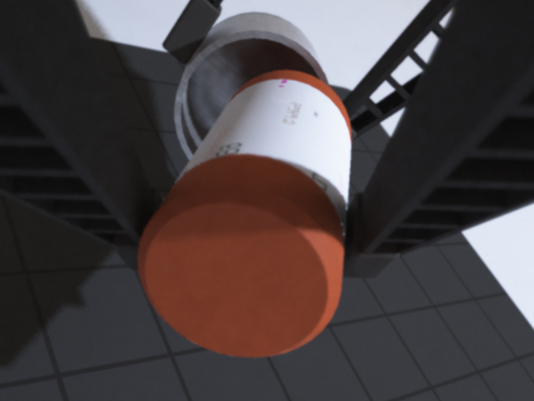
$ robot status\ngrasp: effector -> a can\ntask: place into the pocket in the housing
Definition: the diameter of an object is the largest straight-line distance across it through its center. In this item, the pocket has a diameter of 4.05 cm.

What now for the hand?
Tilt the can's rear end 10° to the right, pivoting on its leading end. Shift the can 8 mm to the left and 4 mm nearer to the camera. Then guide it straight in.
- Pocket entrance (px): [253, 119]
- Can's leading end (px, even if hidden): [285, 137]
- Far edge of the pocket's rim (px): [259, 187]
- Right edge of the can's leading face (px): [343, 135]
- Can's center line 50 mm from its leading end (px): [254, 227]
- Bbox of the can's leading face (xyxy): [229, 76, 343, 190]
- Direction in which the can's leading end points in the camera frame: [0.20, -0.61, 0.77]
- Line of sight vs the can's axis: 21°
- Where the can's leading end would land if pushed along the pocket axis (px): [284, 130]
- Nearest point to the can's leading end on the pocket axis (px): [253, 126]
